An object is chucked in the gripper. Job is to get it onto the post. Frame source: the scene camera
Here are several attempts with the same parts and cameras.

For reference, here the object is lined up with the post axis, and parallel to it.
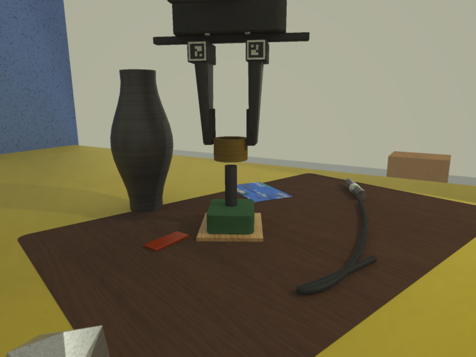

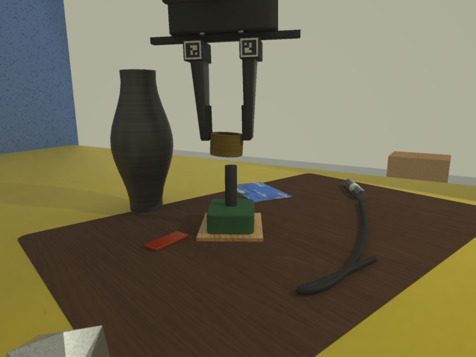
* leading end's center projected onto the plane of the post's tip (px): (226, 163)

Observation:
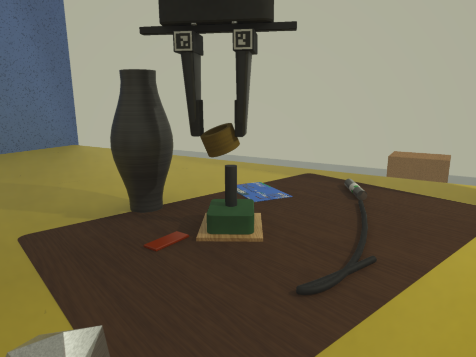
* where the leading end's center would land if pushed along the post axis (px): (224, 165)

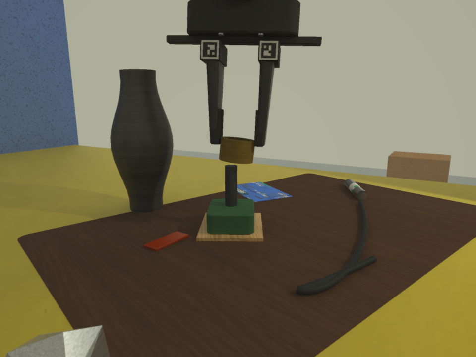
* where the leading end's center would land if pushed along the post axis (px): (235, 166)

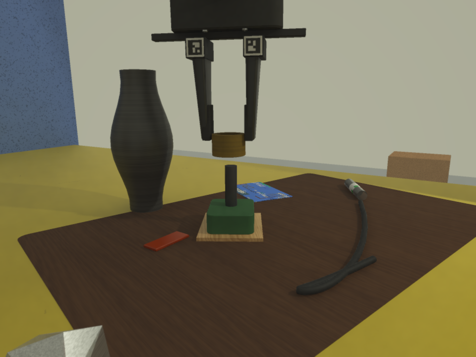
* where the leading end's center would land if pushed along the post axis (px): (228, 164)

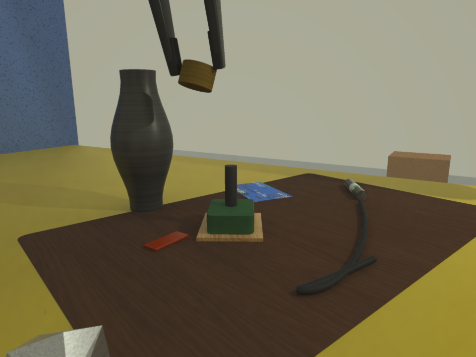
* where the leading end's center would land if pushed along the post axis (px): (197, 164)

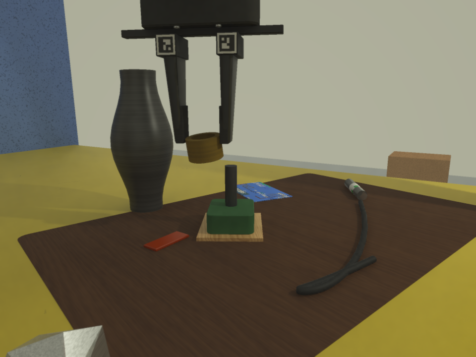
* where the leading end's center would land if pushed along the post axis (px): (206, 168)

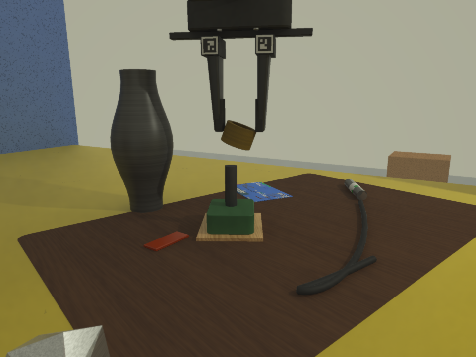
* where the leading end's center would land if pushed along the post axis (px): (235, 159)
